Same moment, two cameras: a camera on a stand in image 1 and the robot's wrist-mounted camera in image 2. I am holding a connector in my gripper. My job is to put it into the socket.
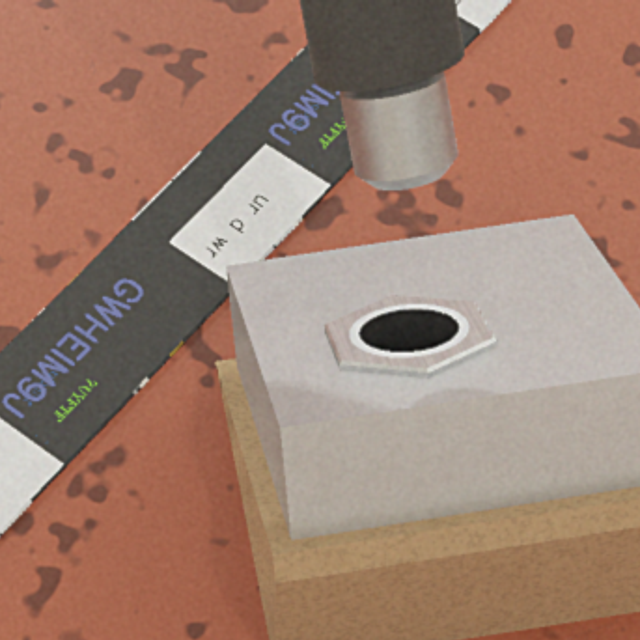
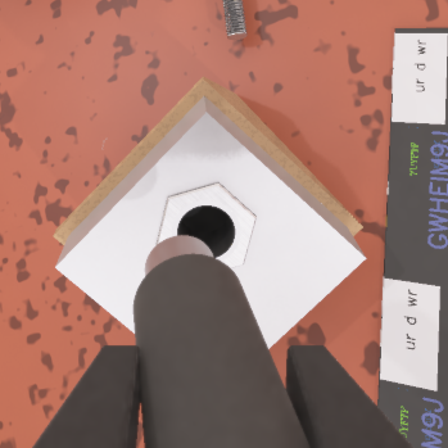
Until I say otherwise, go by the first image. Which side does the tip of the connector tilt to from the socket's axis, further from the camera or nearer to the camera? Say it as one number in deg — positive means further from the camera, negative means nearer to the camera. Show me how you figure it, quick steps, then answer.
If it were straight, the connector would be seen about 68° from end-on
It's seen about 73° from end-on
Its tail end leans 73 - 68 = 5° further from the camera, so its tip points nearer to the camera
So: -5

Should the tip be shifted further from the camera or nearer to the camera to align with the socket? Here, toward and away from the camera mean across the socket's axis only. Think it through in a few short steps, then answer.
The first image: tip at (408, 177), socket at (409, 330)
The second image: tip at (178, 262), socket at (206, 232)
Let g be the gap along the axis, d the offset away from the first image's camera, and s the offset to the right in the first image
s ≈ 1.3 mm
In the first image it looks 18.6 mm out along the axis: 0.9 g + 0.44 d = 18.6
In the second image it looks 5.1 mm out along the axis: 0.43 g + 0.76 d + 0.49 s = 5.1
Solving: g = 24.6 mm, d = -8.0 mm
So: Further
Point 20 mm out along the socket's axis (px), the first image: (399, 188)
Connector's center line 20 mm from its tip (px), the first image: (380, 18)
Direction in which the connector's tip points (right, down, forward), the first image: [0.21, 0.90, 0.39]
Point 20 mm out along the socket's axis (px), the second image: (209, 278)
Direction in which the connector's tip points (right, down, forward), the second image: [-0.13, -0.20, 0.97]
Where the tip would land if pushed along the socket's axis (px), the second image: (180, 208)
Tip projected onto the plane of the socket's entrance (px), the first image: (420, 357)

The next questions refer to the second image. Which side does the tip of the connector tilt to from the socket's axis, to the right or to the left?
Left

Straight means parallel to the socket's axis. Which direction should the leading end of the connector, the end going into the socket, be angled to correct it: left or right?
right
